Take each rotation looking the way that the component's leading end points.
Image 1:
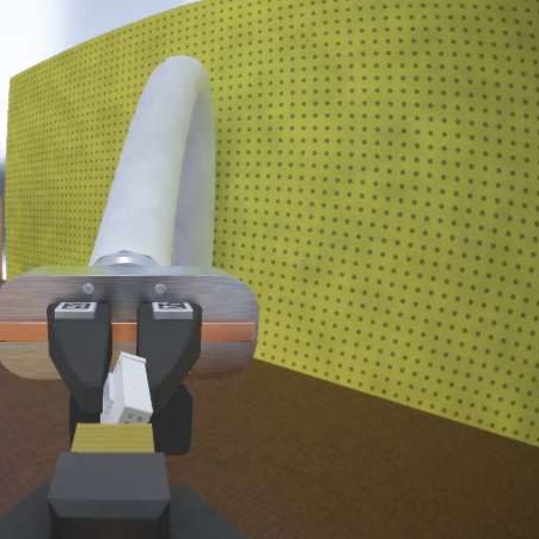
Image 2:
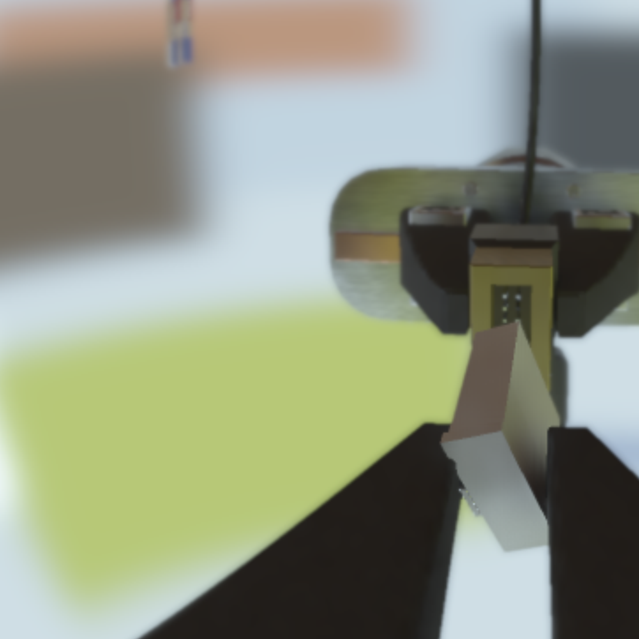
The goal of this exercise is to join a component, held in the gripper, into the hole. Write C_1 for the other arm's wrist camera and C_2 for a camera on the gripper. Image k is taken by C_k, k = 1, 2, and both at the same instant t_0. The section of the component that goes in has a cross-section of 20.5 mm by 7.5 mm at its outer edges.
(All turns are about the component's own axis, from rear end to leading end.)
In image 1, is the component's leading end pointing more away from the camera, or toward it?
toward

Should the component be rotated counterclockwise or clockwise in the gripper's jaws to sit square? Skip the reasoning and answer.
clockwise

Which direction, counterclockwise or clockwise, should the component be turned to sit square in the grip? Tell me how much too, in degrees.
clockwise, 20°

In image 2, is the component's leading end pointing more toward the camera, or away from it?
away
